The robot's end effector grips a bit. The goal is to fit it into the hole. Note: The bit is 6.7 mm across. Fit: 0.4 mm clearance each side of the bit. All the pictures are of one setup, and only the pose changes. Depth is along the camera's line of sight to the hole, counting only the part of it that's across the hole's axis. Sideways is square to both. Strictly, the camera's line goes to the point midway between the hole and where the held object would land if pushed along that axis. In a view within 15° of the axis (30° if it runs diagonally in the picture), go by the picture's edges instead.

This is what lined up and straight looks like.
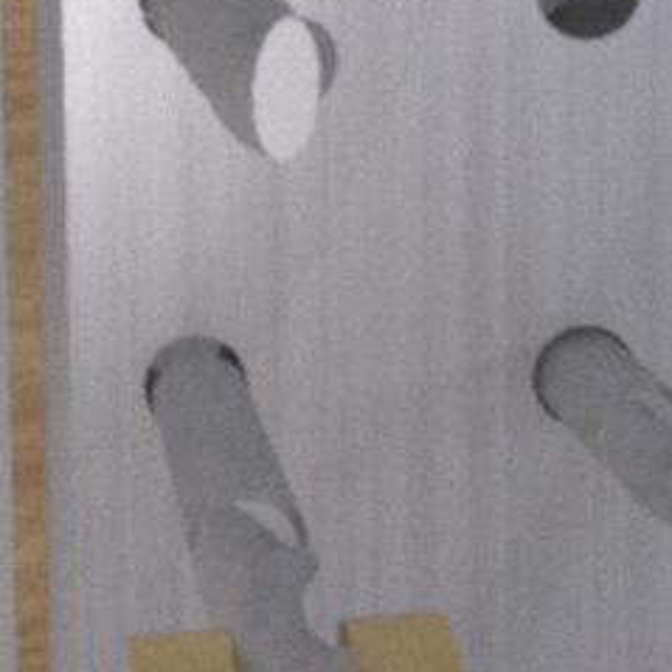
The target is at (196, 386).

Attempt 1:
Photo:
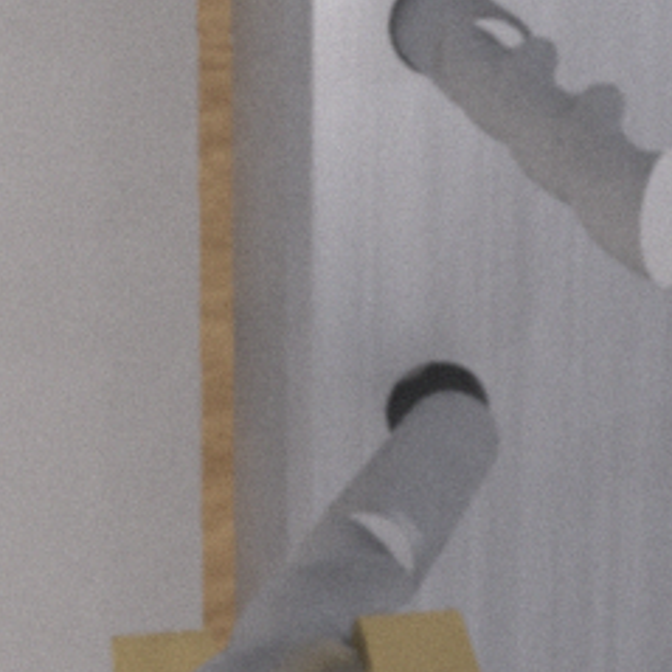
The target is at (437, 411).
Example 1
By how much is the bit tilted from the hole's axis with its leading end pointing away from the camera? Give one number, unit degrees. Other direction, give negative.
14
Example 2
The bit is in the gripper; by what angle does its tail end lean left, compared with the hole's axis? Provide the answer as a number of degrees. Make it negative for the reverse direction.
12
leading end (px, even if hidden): (452, 437)
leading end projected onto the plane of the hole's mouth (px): (437, 413)
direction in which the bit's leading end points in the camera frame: [0.29, -0.10, 0.95]
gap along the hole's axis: 5.9 mm

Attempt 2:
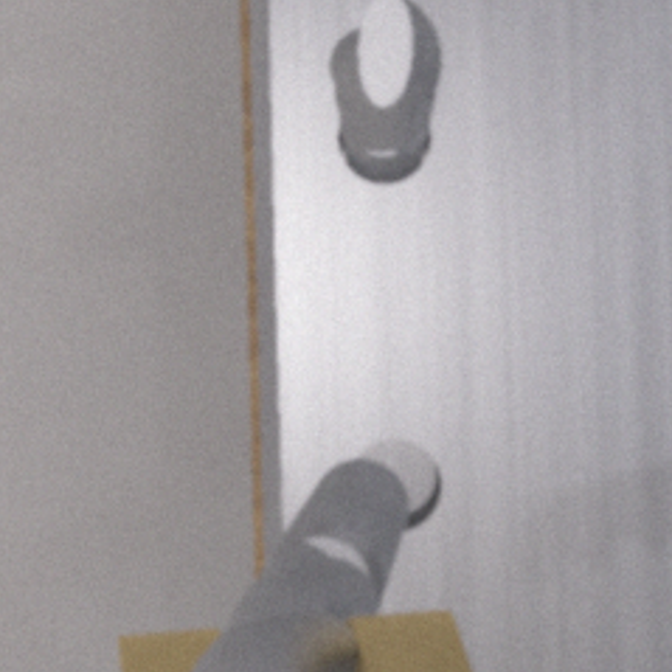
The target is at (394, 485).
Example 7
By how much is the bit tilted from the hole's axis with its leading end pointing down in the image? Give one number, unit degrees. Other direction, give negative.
-3
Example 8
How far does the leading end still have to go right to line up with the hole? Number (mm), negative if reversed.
2.4
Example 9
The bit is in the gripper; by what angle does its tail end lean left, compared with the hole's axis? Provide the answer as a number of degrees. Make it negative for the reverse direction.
3
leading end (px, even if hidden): (361, 505)
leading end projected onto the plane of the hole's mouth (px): (363, 486)
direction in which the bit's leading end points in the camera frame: [0.19, -0.01, 0.98]
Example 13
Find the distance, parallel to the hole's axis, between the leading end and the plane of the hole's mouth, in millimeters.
Can't tell exactly from nearly end-on: about 20 to 42 mm. A look from the side would help.

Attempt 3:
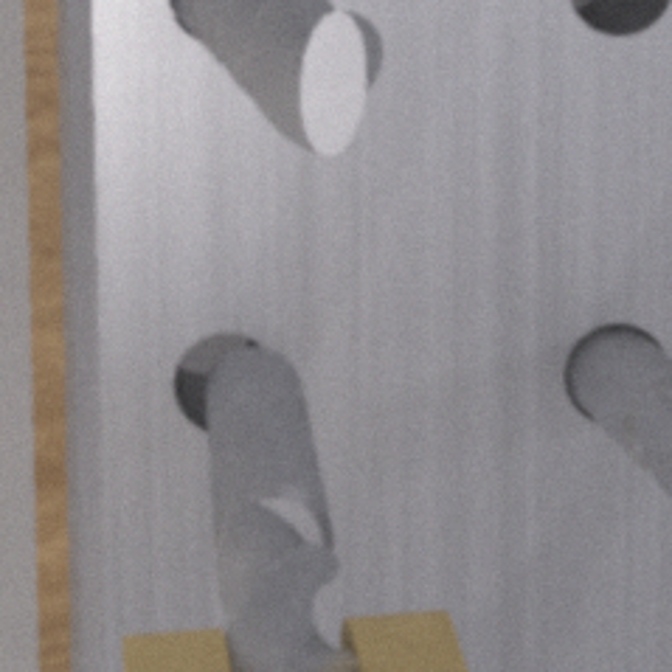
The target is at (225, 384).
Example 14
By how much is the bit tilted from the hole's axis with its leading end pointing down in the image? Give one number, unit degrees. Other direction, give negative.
-1
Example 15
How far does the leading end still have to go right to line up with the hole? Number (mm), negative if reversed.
-1.7
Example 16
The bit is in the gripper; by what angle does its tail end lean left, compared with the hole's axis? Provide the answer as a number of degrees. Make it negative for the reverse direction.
4
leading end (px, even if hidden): (254, 391)
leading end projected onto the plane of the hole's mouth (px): (249, 381)
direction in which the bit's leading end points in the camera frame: [0.06, -0.16, 0.99]
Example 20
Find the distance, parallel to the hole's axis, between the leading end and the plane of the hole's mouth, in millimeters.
Can't tell exactly from nearly end-on: about 0 to 17 mm. A look from the side would help.

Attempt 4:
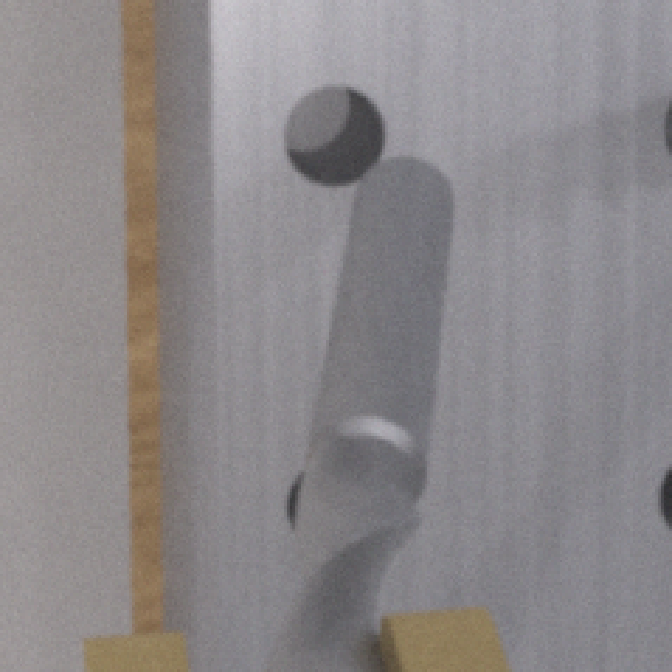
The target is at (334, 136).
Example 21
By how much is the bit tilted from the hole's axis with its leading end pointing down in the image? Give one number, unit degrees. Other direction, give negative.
-16
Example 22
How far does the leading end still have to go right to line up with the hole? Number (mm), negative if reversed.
-3.0
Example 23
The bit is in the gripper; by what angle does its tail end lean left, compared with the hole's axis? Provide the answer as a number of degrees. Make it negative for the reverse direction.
11
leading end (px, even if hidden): (405, 198)
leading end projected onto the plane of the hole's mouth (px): (375, 169)
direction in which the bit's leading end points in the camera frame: [0.19, -0.41, 0.89]
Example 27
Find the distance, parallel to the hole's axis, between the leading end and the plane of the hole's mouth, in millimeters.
Can't tell exactly from nearly end-on: about 8 to 28 mm. A look from the side would help.

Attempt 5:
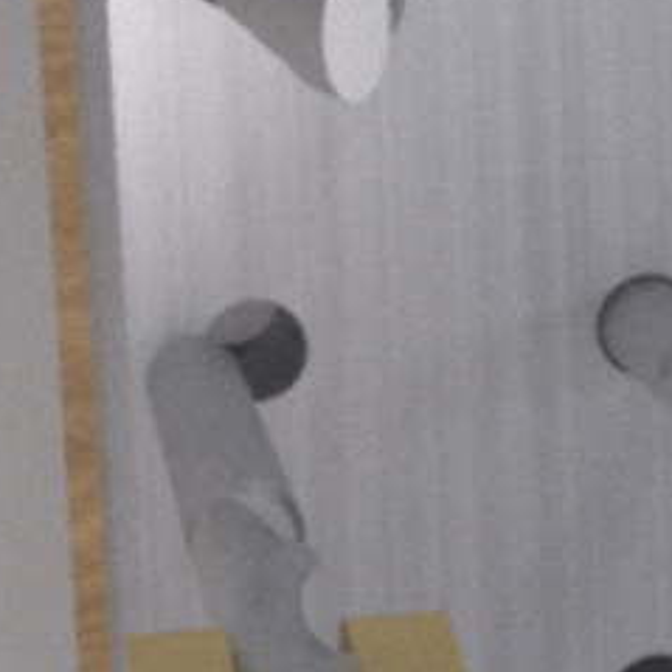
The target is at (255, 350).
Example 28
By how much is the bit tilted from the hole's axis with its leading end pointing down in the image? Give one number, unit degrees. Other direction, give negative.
-2
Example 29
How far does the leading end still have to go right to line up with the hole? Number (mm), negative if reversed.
4.5
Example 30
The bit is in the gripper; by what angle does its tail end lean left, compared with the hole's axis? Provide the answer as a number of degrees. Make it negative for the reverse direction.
-1
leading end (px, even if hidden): (192, 379)
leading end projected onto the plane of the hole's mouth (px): (190, 372)
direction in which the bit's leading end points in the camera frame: [-0.02, -0.18, 0.98]
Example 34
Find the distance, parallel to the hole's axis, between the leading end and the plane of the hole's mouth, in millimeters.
Can't tell exactly from nearly end-on: about 0 to 16 mm. A look from the side would help.

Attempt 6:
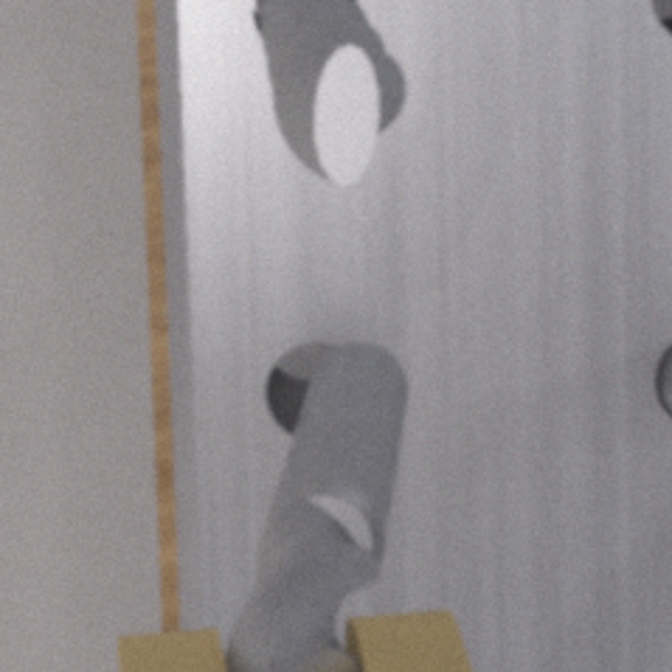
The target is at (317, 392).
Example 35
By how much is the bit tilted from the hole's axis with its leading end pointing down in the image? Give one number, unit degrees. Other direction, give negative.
-1
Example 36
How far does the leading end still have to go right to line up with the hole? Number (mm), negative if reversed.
-2.6
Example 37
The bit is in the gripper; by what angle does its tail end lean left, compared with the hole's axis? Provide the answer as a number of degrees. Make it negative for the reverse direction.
6
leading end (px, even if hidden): (360, 387)
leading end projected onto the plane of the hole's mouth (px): (354, 364)
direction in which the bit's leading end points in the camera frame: [0.18, -0.17, 0.97]
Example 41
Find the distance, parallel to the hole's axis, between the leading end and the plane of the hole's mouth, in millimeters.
Can't tell exactly from nearly end-on: about 1 to 21 mm. A look from the side would help.

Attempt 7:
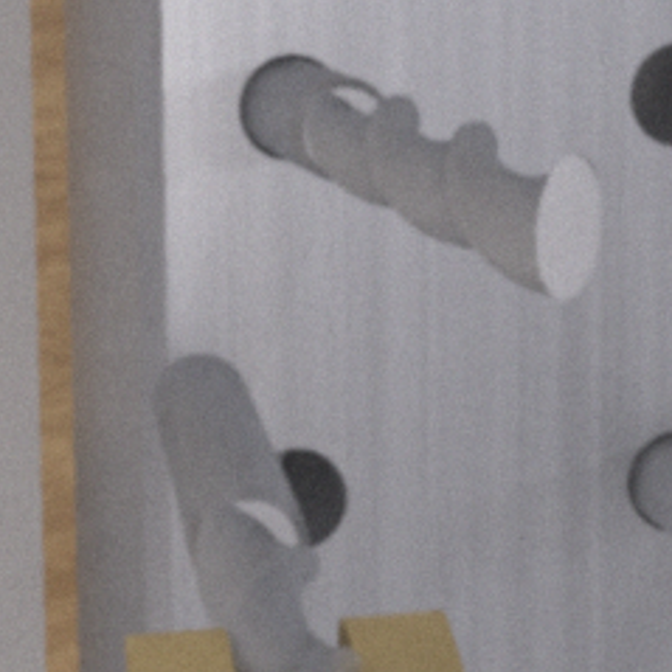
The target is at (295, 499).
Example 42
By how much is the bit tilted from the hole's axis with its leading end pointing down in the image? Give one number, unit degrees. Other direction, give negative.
-1
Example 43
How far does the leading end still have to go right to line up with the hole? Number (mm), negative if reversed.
6.9
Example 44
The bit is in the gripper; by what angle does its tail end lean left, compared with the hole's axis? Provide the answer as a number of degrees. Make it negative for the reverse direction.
5
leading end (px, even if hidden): (200, 398)
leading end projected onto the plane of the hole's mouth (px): (199, 397)
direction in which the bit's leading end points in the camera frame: [-0.01, -0.15, 0.99]
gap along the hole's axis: 0.4 mm
